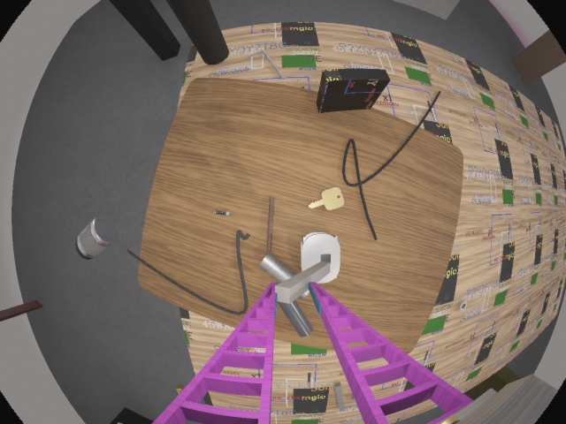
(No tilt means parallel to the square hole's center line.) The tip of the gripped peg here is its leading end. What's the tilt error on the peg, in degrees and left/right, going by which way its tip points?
27° right

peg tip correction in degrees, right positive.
-27

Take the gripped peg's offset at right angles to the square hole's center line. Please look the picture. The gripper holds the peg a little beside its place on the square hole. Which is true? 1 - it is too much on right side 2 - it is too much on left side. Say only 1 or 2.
2

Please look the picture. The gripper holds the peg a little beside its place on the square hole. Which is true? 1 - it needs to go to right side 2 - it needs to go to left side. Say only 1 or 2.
1
